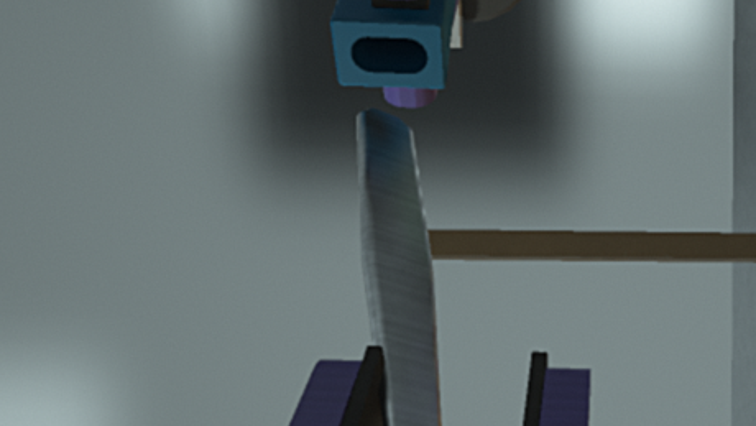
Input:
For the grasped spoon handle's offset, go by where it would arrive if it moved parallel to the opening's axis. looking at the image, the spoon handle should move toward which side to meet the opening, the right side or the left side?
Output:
the left side

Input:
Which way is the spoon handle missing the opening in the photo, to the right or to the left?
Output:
It's missing it to the right.

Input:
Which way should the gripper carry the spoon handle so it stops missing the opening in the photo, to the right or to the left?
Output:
It should carry it to the left.

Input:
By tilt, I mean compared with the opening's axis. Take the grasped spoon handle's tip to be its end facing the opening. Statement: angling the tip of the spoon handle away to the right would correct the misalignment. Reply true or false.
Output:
true

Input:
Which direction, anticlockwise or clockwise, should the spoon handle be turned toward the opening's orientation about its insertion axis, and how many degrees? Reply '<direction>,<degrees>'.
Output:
anticlockwise,24

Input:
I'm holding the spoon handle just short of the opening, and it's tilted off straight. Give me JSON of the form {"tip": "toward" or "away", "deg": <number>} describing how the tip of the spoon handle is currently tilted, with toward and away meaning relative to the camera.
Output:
{"tip": "away", "deg": 10}

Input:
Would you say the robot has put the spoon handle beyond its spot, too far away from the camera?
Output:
Yes

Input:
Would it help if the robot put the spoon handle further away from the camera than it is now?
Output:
No
